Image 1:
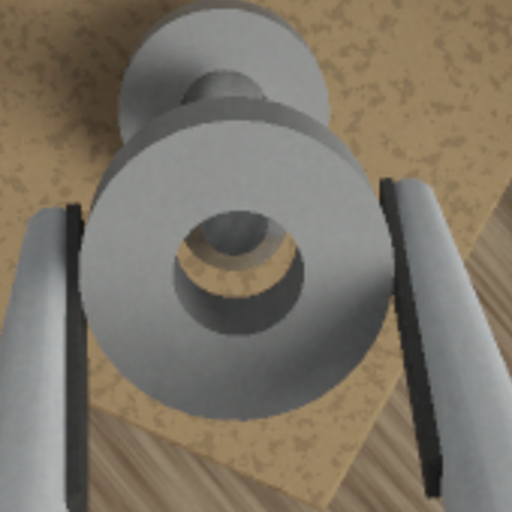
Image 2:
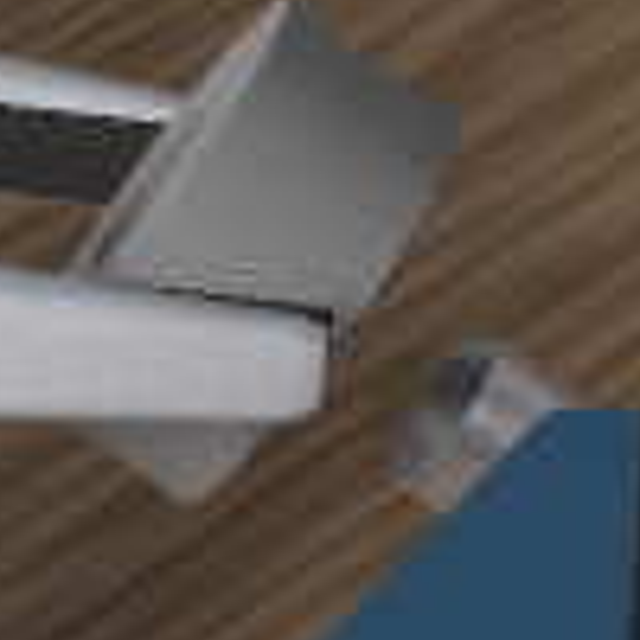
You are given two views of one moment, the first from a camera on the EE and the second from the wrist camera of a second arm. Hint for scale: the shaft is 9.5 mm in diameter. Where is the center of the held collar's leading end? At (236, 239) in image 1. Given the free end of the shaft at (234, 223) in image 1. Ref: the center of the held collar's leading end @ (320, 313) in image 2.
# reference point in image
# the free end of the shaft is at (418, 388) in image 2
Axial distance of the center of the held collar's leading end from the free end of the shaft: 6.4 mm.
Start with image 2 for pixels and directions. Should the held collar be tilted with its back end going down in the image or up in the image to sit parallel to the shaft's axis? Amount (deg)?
0°
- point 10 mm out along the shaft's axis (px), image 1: (236, 252)
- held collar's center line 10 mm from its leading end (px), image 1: (238, 271)
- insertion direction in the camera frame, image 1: [-0.17, -0.24, 0.96]
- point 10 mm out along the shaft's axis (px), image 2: (261, 275)
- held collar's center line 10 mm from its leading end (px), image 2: (159, 200)
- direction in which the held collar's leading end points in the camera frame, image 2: [0.78, 0.56, 0.29]
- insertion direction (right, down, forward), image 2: [0.77, 0.56, 0.29]
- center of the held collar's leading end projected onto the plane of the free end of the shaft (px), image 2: (420, 385)
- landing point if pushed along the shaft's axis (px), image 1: (234, 221)
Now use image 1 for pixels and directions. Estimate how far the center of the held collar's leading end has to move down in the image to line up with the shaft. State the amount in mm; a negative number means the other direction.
0.2
